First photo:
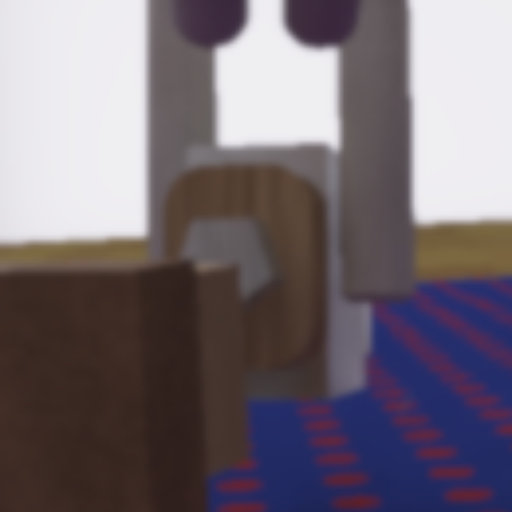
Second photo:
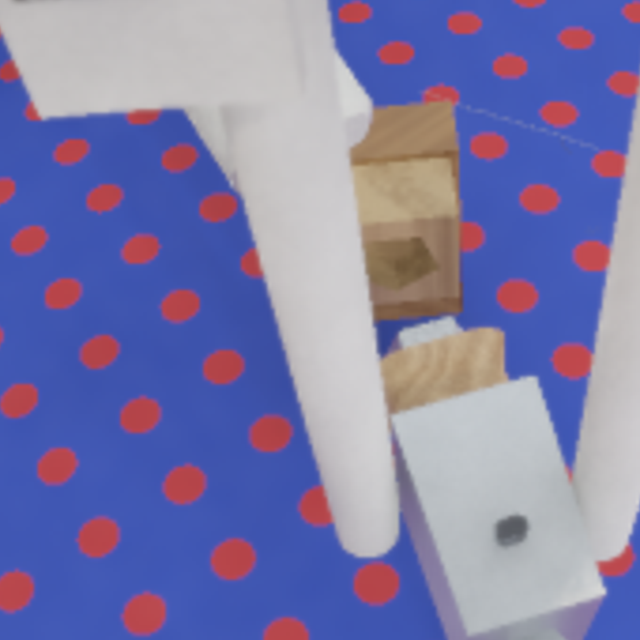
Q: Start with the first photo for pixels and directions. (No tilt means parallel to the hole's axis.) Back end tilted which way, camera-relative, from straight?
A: Away from the camera.
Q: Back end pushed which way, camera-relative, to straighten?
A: Toward the camera.
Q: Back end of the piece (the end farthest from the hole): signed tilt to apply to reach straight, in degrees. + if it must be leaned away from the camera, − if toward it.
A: -13°
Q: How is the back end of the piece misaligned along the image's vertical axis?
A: Tilted down
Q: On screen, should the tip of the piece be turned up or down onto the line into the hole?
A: down
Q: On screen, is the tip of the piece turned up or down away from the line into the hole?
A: up
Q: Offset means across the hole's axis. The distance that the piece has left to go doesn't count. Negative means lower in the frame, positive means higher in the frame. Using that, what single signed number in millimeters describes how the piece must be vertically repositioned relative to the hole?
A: -9.1 mm
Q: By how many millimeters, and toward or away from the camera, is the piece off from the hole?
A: 1.5 mm away from the camera.
